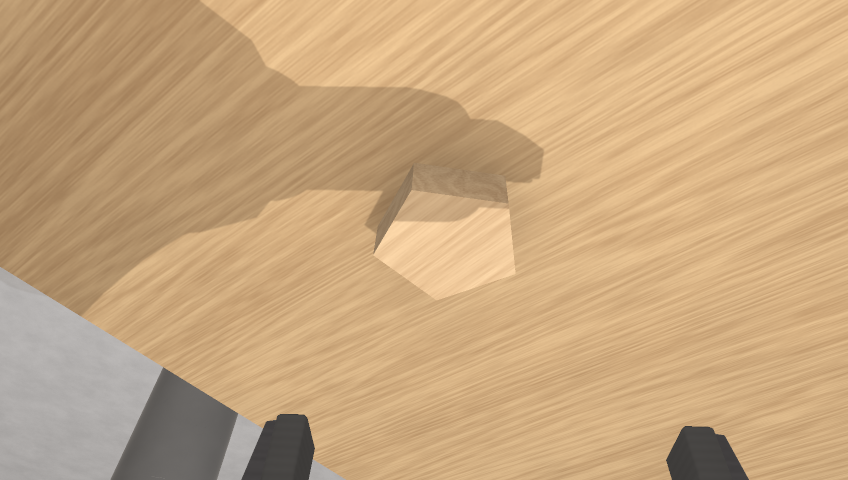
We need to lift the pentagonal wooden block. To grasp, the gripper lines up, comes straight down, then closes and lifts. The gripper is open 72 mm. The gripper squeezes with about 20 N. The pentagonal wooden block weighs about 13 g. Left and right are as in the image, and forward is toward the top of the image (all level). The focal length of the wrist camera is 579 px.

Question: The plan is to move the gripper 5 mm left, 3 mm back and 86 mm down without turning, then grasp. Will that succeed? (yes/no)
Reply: yes

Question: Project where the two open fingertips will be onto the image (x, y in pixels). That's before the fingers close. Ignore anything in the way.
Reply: (348, 193) and (576, 197)
